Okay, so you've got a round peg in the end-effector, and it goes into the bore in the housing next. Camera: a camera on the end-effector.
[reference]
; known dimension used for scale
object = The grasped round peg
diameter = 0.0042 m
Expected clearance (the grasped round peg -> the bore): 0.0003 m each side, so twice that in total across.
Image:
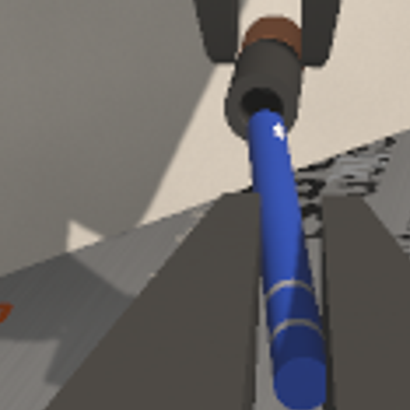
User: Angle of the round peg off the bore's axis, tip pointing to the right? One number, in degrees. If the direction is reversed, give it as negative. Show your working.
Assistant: Tip at [265, 129]
50 mm back along its center line: [299, 364]
If it were straight, that would be at [217, 369]
The difference has a component of 79.9 px to the right
At about 13.54 px/mm, that's 79.9 / 13.54 = 5.9 mm
Its rear end leans asin(5.9 / 50) = 7° that way, so its tip points to the left
Answer: -7
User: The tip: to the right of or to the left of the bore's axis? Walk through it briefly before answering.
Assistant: Tip at [265, 129], bore at [260, 109]
Gap along the axis ≈ 5.8 mm
Pushed straight in, it lands at [269, 110]
Its miss has a component of 8.4 px to the right
Scale that way ≈ 8.85 px/mm
Offset = 8.4 / 8.85 = 0.9 mm
Answer: right
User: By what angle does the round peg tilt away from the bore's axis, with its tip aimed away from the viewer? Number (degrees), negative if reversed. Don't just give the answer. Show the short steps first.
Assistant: If it were straight, the round peg would be seen about 21° from end-on
It's seen about 20° from end-on
Its rear end leans 21 - 20 = 1° toward the viewer, so its tip points away from the viewer
Answer: 1
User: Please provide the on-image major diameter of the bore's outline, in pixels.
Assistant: 43 px
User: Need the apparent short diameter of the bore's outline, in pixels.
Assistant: 40 px
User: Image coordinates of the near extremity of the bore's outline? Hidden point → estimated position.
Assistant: [265, 89]
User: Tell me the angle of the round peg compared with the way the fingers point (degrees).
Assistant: 4°
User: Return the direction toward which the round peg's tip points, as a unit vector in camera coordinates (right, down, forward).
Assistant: [-0.07, -0.16, 0.98]
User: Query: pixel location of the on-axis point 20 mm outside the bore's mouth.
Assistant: [245, 177]
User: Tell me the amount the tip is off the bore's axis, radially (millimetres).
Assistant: 1.0 mm
